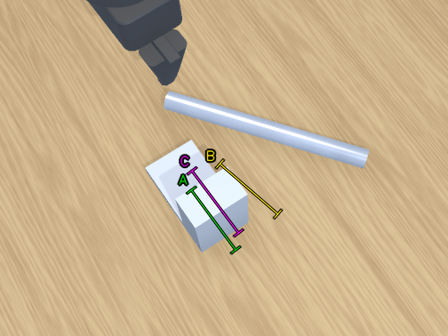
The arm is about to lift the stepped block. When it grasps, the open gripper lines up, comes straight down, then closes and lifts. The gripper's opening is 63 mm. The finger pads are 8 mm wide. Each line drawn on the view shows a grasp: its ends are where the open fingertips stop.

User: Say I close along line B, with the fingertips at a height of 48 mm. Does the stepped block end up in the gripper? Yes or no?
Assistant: No
